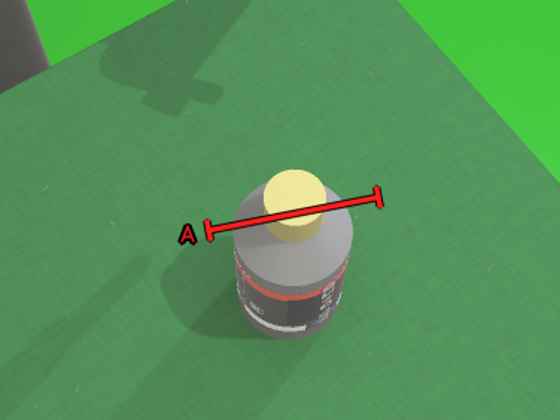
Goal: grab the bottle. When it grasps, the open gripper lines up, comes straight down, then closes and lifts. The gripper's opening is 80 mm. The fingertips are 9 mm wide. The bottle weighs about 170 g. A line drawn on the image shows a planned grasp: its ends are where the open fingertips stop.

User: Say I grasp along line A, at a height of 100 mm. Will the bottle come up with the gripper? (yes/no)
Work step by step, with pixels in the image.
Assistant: Open fingertips: [208, 230] and [378, 197]
Way in: clear.
The fingers overlap it by 17 mm from their tips.
Width at the pads: 27 mm
Once gripped, the pads press on it head-on.
Weight: about 170 g
Center of mass: [291, 257], 1 mm horizontally from the middle of where it's gripped
The pads can hold that.
Answer: yes
